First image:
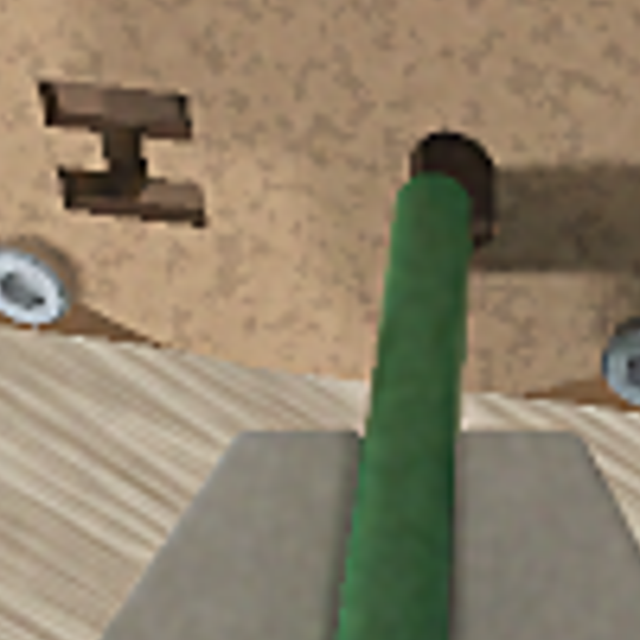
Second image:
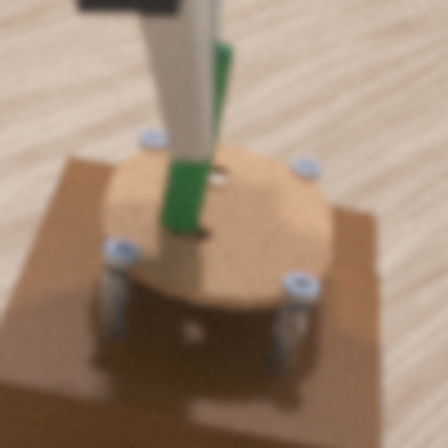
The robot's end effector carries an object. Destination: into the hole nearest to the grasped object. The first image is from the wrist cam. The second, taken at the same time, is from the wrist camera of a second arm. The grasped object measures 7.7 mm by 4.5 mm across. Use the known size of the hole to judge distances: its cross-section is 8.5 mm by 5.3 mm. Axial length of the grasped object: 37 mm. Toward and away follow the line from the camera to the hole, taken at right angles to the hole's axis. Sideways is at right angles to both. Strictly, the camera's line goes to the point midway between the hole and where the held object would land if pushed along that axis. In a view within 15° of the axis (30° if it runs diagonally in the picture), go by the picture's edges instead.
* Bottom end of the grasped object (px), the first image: (433, 228)
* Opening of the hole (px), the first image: (453, 193)
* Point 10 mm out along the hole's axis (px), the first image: (407, 291)
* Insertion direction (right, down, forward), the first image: [0.21, -0.62, 0.76]
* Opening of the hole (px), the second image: (190, 231)
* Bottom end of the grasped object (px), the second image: (178, 222)
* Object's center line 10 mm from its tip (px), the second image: (187, 179)
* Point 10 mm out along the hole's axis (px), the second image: (199, 180)
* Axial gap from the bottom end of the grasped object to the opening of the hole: 0.6 mm
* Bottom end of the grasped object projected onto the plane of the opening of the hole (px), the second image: (177, 225)
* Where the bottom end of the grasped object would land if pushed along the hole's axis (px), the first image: (436, 222)

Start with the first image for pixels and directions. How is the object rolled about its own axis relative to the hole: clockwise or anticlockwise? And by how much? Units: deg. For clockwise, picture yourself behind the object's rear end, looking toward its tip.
0 deg

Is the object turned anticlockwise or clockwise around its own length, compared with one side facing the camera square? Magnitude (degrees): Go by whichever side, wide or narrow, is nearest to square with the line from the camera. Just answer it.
Anticlockwise, 7 deg

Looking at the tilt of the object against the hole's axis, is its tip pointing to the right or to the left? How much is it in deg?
Left, 11 deg

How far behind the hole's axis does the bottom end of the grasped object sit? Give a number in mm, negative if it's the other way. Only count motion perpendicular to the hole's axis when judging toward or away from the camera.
+2.5

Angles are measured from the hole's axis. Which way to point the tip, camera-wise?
Toward the camera.
